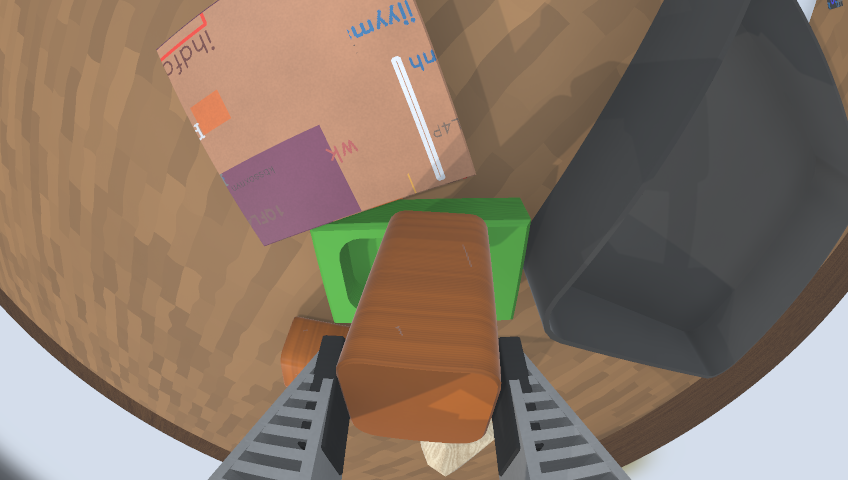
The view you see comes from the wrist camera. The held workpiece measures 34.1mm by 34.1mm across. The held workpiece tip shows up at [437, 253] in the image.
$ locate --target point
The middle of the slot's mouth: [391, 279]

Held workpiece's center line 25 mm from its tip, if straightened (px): [439, 302]
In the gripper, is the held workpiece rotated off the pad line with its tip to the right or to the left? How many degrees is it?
5.7° right
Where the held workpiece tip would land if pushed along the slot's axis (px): [436, 235]
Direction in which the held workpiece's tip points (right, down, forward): [0.10, -0.53, 0.84]
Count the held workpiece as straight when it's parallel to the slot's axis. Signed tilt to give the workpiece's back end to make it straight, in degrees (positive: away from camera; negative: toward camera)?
+1.5°
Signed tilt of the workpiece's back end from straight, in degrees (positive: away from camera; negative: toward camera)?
-1.5°
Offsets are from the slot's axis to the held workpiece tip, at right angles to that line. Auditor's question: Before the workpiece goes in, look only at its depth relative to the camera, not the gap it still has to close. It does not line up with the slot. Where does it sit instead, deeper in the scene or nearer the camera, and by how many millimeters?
Nearer the camera, 22.8 mm
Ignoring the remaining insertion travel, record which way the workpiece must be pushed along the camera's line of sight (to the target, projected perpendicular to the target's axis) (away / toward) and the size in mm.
Away, 22.8 mm
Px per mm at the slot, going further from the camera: 1.8
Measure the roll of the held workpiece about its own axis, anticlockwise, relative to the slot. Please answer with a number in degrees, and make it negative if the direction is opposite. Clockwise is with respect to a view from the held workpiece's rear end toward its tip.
-2.1
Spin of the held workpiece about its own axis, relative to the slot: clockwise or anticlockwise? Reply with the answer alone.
Clockwise
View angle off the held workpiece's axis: 34.3°
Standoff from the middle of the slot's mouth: 11.5 mm
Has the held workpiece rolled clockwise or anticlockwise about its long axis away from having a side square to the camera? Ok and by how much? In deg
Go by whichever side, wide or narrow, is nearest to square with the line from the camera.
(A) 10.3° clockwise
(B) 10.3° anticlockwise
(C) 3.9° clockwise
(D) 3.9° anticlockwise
D
